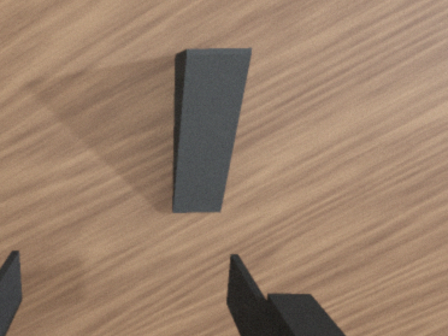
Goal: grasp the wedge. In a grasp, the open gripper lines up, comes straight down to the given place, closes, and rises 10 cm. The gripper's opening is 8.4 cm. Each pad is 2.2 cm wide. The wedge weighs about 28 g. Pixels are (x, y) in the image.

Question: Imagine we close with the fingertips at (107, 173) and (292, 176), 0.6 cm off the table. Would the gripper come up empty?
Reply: No
